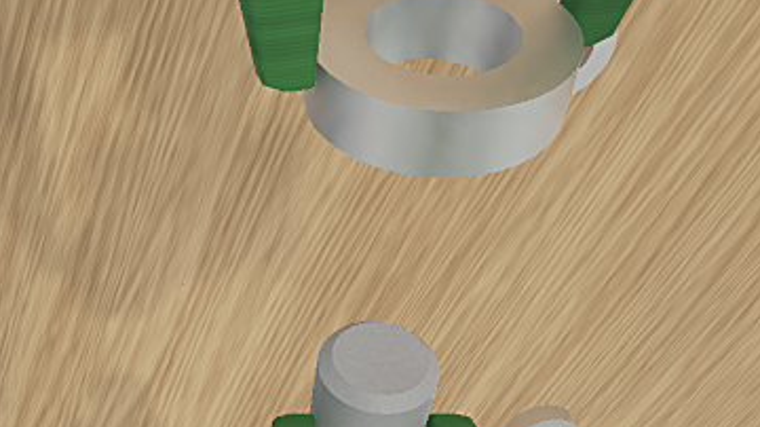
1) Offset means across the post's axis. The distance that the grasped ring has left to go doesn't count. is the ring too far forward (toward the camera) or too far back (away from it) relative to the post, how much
too far back, 14.5 mm
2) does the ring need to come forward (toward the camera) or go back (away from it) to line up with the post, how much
forward, 14.5 mm
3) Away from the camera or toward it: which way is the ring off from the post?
away
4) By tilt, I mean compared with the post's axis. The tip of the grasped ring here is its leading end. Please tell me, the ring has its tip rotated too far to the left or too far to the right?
Too far to the right.
